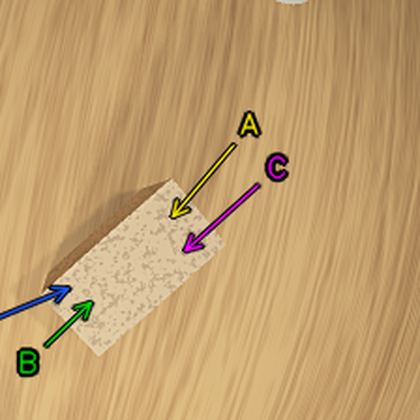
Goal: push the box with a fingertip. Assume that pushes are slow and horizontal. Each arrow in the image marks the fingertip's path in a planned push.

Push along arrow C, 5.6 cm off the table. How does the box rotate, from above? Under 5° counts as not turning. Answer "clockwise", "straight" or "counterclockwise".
clockwise
